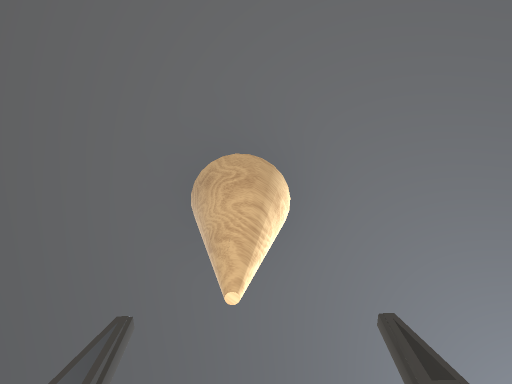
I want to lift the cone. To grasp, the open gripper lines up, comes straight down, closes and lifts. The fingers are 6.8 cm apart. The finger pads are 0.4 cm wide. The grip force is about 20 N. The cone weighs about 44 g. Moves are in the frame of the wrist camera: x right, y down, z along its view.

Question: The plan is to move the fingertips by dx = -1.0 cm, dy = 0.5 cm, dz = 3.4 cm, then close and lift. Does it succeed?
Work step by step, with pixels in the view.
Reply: Open fingertips: [138, 303] and [321, 301]
Their height above the table: 7.2 cm
Way in: clear.
Between the pads: nothing. They close 0.4 cm to the side of it.
Answer: No

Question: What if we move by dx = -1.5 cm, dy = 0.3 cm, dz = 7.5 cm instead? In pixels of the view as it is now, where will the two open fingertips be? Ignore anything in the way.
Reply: [153, 273] and [294, 271]

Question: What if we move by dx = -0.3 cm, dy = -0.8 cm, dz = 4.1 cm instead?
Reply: [161, 264] and [335, 261]

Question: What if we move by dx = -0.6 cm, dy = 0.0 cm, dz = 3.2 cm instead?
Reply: [146, 291] and [333, 289]

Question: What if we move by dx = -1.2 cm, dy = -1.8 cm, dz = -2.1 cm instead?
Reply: [50, 274] and [356, 270]
